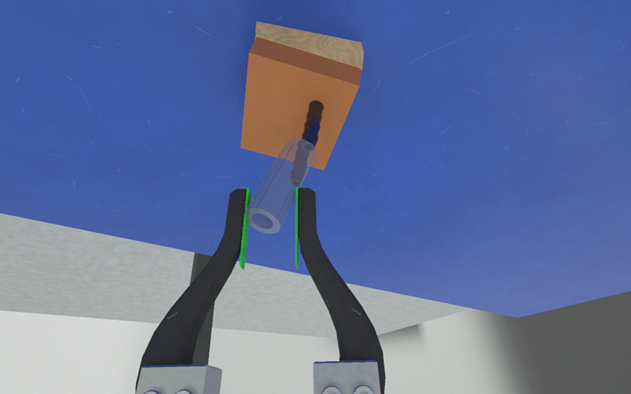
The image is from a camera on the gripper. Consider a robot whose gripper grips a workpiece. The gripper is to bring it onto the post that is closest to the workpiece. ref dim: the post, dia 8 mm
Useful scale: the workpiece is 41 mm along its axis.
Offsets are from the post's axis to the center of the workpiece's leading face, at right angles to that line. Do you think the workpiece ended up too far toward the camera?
Yes
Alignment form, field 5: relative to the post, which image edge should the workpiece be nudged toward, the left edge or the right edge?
Right edge
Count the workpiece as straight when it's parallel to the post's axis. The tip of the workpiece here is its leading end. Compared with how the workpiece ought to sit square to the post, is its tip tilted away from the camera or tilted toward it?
Away from the camera
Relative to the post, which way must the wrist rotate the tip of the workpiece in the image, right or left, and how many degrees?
Left, 11 degrees
